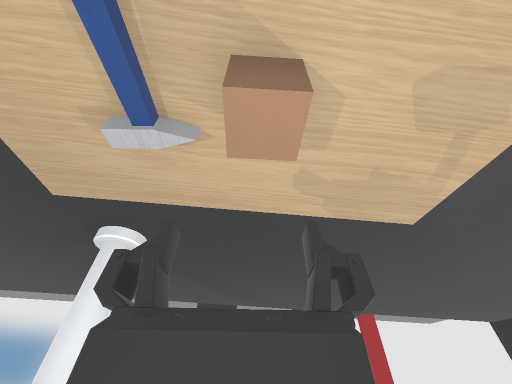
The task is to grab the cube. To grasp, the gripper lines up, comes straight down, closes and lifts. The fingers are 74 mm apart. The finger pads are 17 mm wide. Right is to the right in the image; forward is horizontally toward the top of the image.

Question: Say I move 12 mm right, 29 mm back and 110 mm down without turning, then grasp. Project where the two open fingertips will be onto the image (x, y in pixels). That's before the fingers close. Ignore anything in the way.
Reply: [224, 149] and [298, 149]

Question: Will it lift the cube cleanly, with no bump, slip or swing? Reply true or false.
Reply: false
